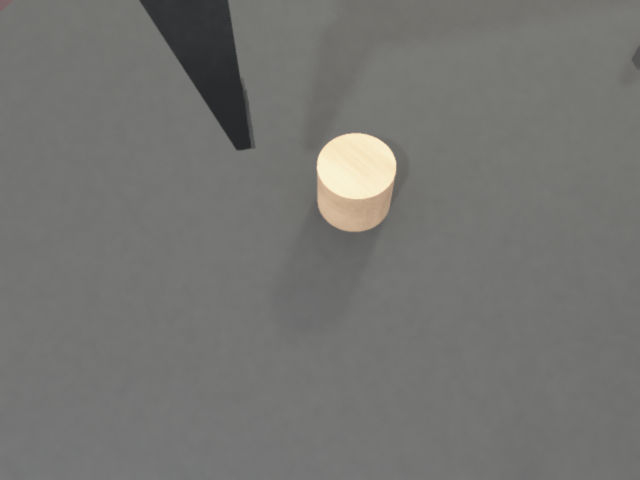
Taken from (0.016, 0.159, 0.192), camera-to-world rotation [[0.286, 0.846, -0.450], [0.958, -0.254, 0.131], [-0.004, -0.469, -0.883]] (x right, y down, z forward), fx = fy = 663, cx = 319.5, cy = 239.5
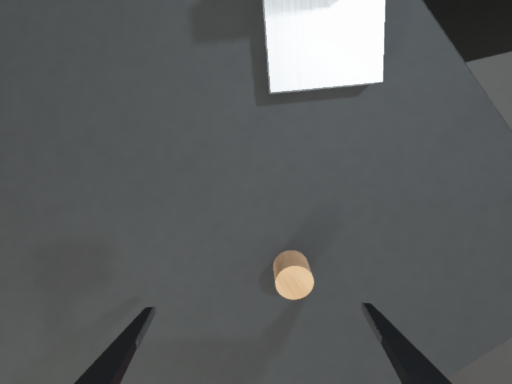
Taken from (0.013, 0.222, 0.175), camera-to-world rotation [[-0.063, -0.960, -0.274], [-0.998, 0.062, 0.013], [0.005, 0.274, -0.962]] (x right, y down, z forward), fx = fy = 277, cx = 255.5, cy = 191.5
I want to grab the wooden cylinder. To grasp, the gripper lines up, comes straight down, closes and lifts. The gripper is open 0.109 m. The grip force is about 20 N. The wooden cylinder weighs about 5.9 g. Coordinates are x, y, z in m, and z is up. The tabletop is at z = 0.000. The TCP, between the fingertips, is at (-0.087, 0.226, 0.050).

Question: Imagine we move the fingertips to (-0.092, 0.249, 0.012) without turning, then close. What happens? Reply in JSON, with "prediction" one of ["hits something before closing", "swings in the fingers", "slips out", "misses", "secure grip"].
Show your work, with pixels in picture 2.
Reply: Open fingertips: (142, 279) and (305, 276)
Their height above the table: 0.012 m
Way in: a finger hits the wooden cylinder at (308, 280).
Answer: {"prediction": "hits something before closing"}

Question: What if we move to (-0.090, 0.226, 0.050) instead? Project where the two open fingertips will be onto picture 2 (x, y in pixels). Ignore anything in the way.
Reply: (156, 314) and (360, 310)

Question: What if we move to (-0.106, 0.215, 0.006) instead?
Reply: (198, 288) and (352, 286)
